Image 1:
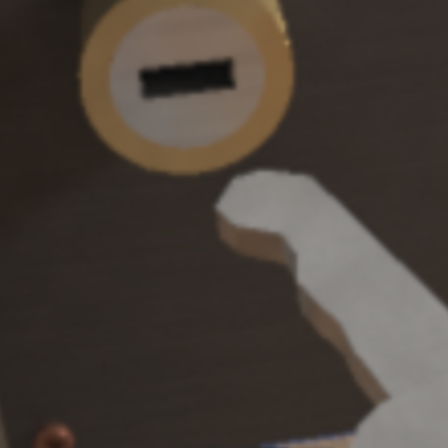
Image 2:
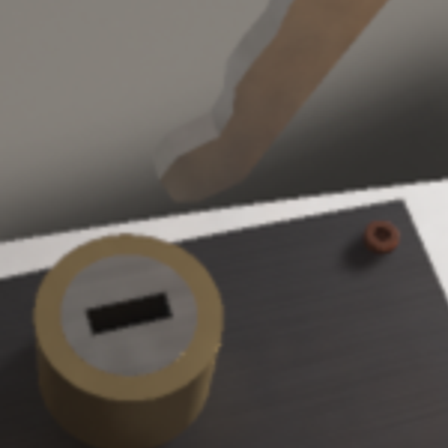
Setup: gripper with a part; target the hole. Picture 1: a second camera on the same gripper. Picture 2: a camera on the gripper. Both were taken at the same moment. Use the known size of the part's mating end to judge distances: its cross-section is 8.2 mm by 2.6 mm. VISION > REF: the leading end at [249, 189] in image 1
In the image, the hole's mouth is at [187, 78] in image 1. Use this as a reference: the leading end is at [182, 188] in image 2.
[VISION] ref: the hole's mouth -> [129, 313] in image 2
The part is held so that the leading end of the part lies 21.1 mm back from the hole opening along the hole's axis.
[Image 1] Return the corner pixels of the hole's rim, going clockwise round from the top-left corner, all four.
[137, 68], [233, 57], [236, 88], [141, 100]
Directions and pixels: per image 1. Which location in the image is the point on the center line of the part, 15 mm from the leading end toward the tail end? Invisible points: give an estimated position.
[337, 282]
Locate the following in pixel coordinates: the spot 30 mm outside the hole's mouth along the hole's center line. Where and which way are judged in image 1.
[210, 251]
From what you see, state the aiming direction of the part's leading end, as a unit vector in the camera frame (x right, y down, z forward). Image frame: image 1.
[-0.56, -0.45, 0.70]
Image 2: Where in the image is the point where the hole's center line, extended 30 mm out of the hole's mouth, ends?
[147, 130]
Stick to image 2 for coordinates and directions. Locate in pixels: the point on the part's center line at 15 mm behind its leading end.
[262, 78]
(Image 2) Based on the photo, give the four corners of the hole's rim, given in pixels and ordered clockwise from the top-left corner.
[84, 309], [165, 291], [173, 317], [92, 336]
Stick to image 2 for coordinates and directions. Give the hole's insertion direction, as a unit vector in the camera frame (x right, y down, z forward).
[-0.29, 0.43, 0.85]
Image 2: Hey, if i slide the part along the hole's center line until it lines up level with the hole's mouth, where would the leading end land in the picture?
[164, 307]
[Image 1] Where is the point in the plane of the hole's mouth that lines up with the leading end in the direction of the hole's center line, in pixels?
[227, 75]
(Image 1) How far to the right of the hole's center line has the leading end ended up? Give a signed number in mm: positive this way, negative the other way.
3.7
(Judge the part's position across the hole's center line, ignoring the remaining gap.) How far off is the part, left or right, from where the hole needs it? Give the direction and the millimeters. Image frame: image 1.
3.7 mm right
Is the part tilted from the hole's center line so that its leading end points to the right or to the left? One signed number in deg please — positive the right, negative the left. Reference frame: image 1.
-19
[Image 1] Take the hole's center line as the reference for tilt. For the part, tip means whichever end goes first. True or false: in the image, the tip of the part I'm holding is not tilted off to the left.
False
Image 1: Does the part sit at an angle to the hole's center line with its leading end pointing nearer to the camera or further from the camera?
nearer
